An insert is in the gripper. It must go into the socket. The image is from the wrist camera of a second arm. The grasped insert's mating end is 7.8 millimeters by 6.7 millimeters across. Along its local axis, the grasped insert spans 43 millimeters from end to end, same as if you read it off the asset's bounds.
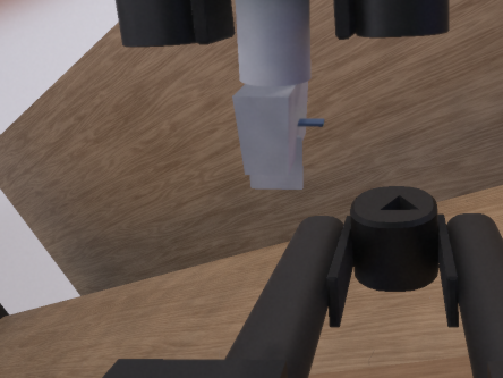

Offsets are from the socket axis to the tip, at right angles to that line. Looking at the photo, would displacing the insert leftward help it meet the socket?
No
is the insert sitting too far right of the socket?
no
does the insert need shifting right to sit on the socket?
yes
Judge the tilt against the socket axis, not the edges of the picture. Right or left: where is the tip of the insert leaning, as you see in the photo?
left
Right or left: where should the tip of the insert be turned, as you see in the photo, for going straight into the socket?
right
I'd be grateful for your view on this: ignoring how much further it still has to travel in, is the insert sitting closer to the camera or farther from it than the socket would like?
closer
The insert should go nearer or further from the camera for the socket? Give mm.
Further, 33.9 mm.
